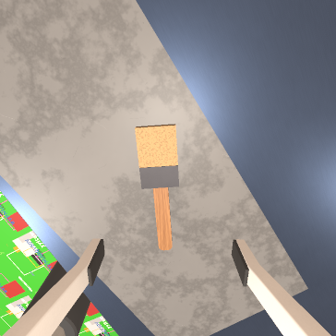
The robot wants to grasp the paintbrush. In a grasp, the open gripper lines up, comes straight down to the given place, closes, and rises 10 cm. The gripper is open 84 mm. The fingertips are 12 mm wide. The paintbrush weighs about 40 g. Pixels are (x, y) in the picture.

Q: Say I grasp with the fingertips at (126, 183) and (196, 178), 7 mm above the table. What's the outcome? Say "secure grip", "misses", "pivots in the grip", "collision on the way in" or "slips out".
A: secure grip
